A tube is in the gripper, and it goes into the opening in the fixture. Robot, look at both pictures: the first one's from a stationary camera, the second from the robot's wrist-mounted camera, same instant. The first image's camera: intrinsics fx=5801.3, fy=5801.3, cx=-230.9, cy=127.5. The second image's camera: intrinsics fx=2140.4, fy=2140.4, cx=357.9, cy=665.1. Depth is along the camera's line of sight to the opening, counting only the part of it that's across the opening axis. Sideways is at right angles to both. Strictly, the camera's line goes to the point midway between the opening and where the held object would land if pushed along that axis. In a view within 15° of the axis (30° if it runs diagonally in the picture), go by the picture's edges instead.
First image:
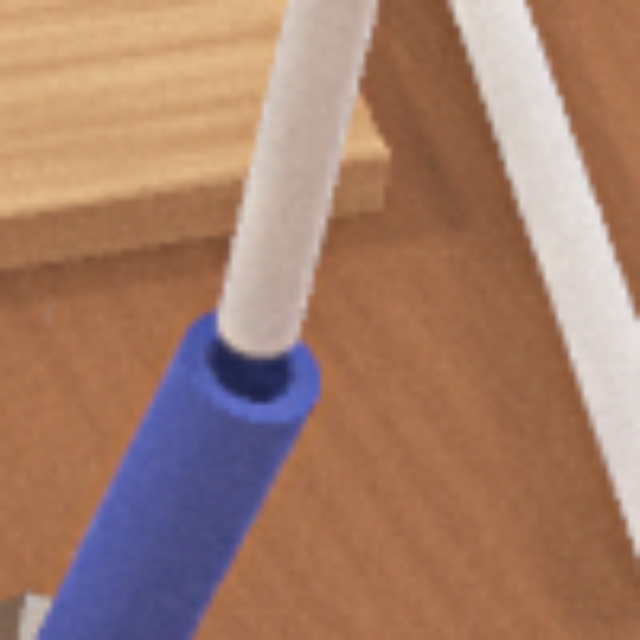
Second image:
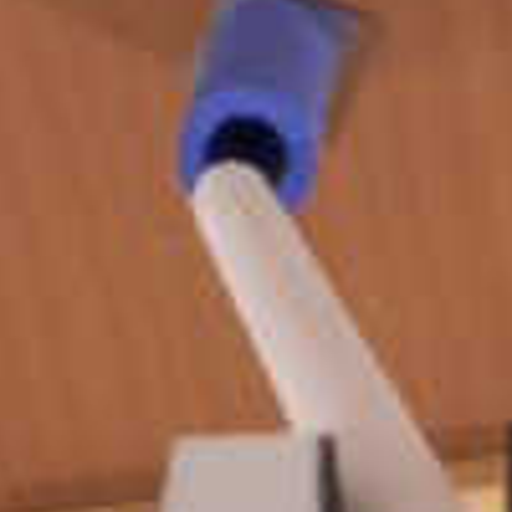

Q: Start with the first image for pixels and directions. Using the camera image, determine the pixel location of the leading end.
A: [258, 323]
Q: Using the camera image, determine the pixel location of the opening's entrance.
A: [251, 366]
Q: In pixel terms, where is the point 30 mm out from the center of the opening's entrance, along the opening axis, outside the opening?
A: [362, 148]
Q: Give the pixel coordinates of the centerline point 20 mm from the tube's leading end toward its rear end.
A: [290, 183]
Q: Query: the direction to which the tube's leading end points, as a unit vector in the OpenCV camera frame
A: [-0.08, 0.65, 0.76]
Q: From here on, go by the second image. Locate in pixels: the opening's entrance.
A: [245, 156]
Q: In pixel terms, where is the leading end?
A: [231, 201]
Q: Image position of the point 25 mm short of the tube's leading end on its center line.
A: [270, 274]
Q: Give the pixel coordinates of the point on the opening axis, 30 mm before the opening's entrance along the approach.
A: [225, 246]
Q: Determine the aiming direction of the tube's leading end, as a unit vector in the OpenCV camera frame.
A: [-0.19, -0.44, 0.88]
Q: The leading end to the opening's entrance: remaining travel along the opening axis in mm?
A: 1 mm
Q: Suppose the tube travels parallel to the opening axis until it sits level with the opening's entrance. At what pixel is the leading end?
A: [232, 198]
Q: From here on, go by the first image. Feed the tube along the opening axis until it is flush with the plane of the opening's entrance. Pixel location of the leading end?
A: [254, 332]
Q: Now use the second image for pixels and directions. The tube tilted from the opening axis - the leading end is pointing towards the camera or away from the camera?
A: away
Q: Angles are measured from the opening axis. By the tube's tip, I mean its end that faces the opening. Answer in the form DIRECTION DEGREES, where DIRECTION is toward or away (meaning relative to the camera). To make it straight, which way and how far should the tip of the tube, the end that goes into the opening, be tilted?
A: toward 4
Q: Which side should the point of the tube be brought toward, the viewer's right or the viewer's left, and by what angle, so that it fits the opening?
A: The viewer's right, 11°
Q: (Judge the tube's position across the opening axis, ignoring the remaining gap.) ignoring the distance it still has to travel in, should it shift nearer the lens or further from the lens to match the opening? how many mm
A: nearer the lens, 4 mm
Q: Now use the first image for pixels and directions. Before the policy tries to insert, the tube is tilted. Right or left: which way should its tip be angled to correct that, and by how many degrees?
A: Left, 9 degrees
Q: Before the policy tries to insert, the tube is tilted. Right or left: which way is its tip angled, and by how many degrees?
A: Right, 9 degrees
